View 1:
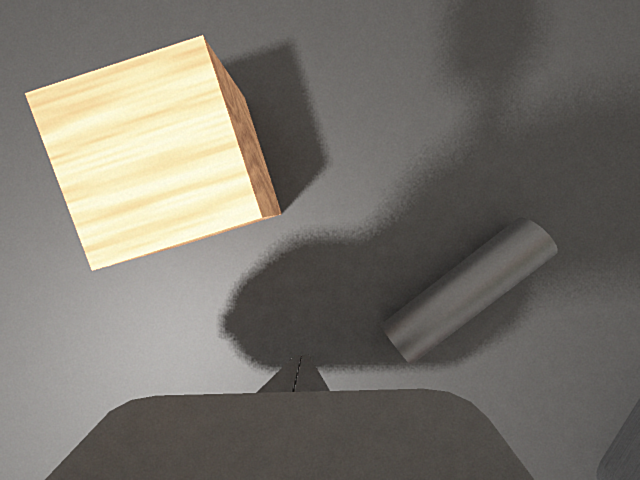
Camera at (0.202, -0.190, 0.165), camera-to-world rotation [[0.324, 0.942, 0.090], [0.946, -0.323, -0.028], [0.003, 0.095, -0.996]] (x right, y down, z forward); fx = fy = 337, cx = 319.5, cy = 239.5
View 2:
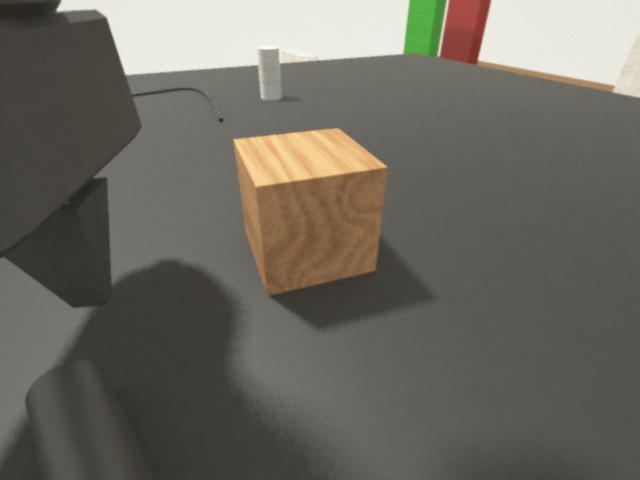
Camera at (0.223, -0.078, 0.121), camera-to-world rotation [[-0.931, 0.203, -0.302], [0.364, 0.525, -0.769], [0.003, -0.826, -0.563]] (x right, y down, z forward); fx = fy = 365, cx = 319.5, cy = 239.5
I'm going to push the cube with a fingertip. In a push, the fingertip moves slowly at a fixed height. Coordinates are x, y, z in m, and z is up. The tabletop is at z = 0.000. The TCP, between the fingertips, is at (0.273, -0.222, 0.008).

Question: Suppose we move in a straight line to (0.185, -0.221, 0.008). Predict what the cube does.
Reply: It slides, and turns counterclockwise by about 20° (seen from above).

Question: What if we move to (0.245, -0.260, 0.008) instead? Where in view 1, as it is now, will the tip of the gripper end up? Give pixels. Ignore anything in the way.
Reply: (210, 340)
